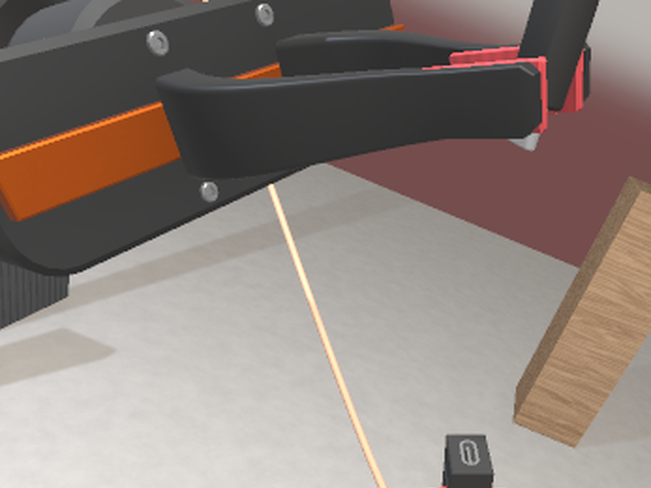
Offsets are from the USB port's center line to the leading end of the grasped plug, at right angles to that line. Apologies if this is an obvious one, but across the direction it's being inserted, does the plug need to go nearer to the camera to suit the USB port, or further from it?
nearer
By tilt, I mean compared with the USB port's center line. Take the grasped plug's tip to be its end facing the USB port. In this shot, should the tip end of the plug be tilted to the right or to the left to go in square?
It should be tilted to the right.
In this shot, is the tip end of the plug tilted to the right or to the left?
It's tilted to the left.
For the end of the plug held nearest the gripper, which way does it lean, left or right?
right
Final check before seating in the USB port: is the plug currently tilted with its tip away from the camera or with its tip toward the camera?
It is tilted with its tip 3.3° toward the camera.
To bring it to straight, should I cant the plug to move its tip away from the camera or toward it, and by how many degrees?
Tip away from the camera, 3.3°
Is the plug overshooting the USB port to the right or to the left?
right
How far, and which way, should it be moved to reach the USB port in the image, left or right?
2.9 mm left
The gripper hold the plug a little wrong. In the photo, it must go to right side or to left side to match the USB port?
Left side
